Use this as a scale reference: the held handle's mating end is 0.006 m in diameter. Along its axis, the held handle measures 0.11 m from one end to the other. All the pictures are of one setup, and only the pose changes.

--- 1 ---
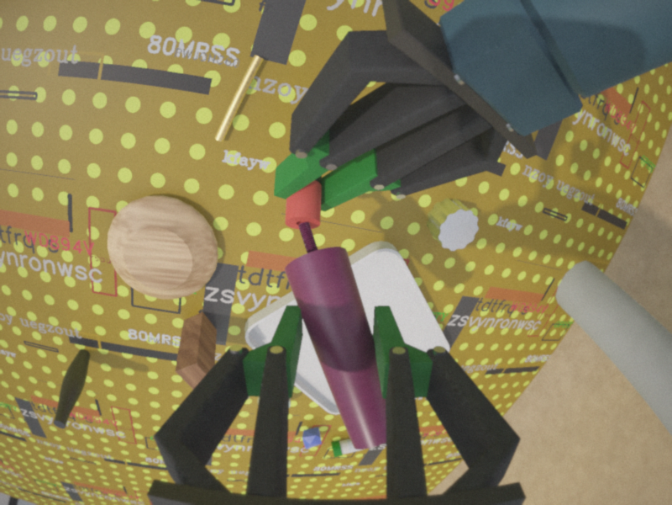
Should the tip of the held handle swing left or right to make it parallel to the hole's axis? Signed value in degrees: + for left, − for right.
-19
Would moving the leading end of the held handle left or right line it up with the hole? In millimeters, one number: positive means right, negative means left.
-0.5
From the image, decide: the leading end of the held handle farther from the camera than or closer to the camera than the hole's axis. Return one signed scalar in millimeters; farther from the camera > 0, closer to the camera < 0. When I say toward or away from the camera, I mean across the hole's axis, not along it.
-1.8
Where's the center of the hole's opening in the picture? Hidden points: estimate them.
(302, 223)
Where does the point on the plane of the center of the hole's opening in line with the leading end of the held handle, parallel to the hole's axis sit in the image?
(303, 222)

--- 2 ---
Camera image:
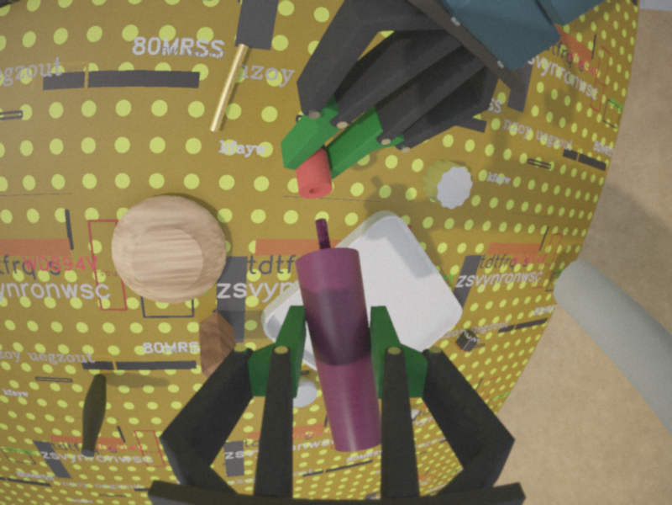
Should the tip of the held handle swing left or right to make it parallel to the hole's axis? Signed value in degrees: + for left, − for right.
0
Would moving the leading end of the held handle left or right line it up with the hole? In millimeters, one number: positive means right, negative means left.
0.0
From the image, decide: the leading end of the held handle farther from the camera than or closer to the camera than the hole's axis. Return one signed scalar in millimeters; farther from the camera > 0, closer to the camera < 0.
0.2
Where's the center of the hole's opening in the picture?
(315, 190)
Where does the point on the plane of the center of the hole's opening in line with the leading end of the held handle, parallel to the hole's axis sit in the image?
(315, 191)

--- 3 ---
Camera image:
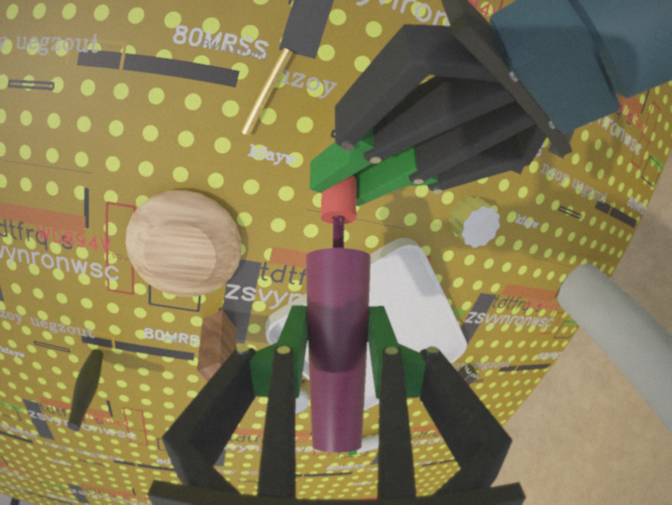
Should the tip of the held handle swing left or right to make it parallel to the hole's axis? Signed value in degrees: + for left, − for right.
0
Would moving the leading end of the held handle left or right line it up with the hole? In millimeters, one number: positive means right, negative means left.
0.0
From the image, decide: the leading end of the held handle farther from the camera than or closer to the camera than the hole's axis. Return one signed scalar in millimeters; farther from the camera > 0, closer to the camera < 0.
0.0
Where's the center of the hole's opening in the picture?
(338, 218)
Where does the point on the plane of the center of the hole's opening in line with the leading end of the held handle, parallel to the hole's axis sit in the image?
(338, 218)

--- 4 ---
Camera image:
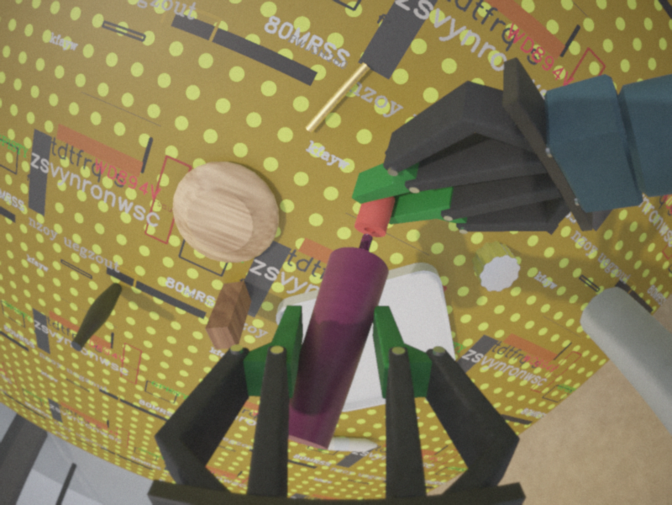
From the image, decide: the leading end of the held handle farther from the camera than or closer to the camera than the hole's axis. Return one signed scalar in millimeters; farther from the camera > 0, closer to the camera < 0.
-1.6
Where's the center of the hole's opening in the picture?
(369, 230)
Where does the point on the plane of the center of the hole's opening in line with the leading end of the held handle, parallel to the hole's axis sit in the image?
(370, 229)

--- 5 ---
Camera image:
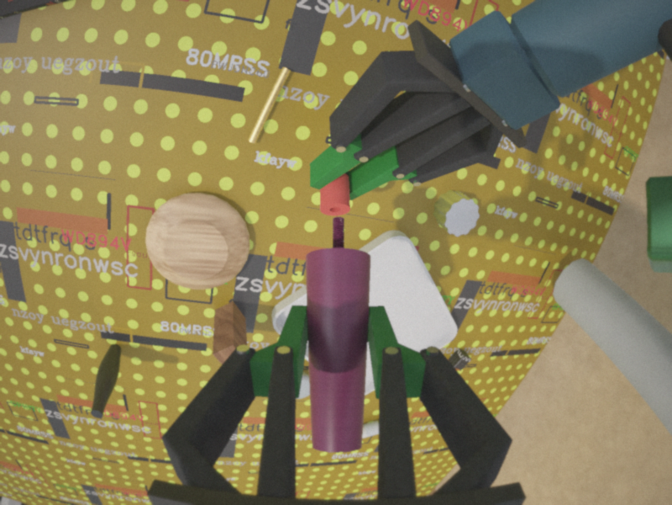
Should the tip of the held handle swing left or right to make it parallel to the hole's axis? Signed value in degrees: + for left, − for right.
2
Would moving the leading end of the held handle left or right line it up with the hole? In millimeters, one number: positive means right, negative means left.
-1.6
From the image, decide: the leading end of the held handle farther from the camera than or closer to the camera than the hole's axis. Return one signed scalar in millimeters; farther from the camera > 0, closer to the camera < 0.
-30.5
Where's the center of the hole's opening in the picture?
(335, 209)
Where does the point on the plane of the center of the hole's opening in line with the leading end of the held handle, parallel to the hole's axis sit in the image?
(337, 185)

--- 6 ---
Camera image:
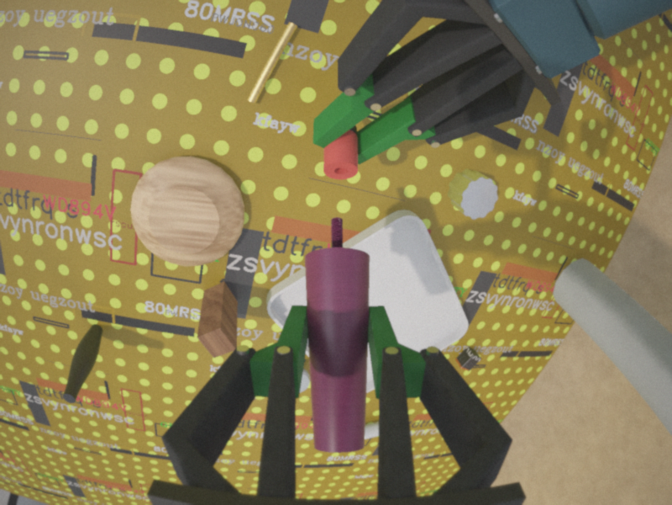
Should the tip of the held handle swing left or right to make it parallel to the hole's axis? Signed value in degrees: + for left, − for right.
-1
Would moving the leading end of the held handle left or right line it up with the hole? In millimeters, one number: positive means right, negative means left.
1.8
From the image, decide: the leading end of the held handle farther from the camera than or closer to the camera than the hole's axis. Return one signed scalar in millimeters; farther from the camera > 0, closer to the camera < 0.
4.8
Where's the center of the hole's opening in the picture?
(340, 171)
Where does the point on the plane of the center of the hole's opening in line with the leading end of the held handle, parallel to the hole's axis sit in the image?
(337, 175)

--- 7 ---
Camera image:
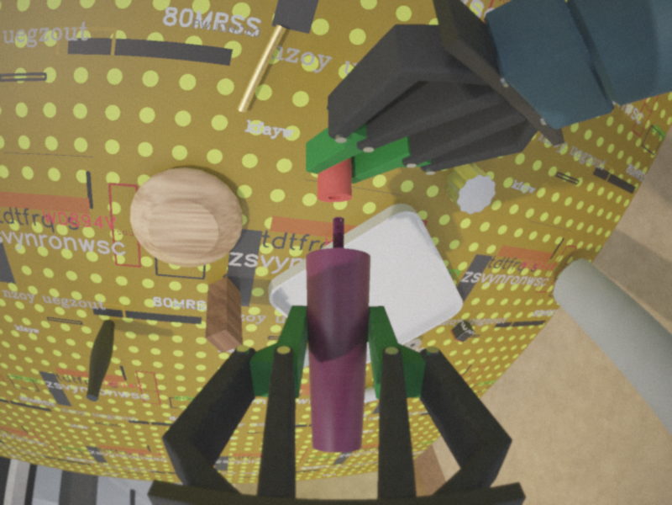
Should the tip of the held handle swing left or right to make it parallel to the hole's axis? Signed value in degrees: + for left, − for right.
1
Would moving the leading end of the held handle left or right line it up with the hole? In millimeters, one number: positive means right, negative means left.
-2.0
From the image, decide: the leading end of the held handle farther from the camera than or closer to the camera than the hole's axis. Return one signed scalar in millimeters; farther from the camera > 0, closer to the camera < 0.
-4.5
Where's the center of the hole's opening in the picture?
(334, 197)
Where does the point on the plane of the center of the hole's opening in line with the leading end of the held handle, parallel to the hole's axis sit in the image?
(338, 195)

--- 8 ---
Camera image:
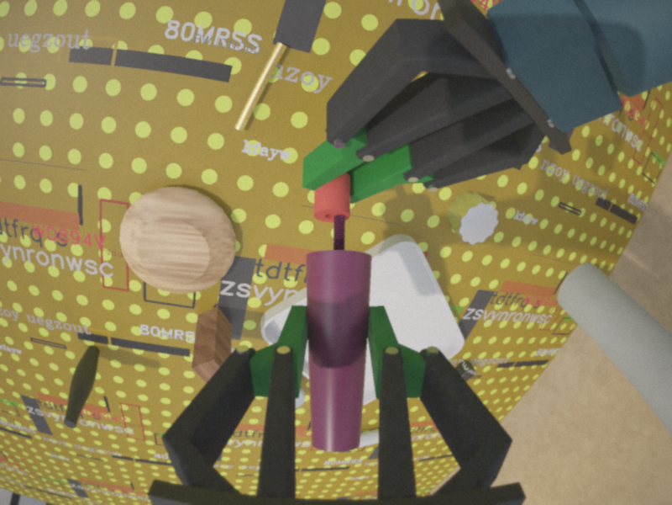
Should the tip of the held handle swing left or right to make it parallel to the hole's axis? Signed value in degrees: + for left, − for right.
0
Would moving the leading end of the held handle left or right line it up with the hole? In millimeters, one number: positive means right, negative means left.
-3.8
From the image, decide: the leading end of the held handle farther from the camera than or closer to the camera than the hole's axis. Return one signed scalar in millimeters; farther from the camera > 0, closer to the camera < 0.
-0.8
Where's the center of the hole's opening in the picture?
(331, 216)
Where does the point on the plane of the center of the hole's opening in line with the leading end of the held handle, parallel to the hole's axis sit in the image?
(339, 215)
